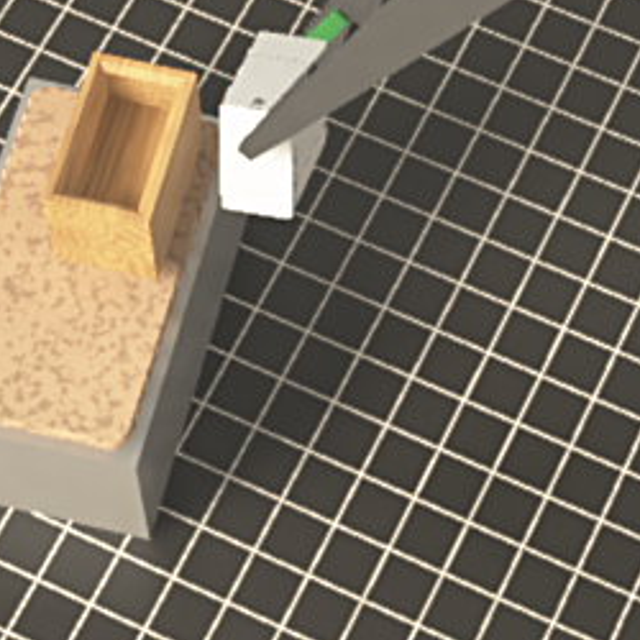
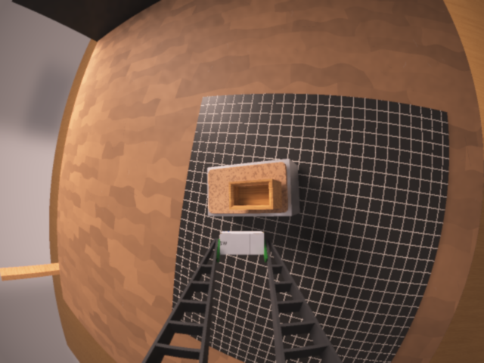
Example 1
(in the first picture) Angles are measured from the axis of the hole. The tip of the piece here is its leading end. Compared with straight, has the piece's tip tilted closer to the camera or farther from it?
Closer to the camera.
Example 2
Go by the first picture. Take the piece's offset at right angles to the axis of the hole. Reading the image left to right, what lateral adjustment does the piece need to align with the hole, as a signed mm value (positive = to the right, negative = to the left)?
-36 mm
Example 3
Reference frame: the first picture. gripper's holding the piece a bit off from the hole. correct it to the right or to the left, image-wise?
to the left
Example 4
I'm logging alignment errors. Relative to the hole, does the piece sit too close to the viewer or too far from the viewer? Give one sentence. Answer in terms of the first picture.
It sits too close to the viewer.
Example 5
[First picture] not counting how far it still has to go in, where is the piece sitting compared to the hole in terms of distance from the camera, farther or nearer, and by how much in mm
nearer, 19 mm
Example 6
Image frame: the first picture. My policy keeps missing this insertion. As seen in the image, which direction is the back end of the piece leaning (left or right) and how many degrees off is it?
Right, 4 degrees
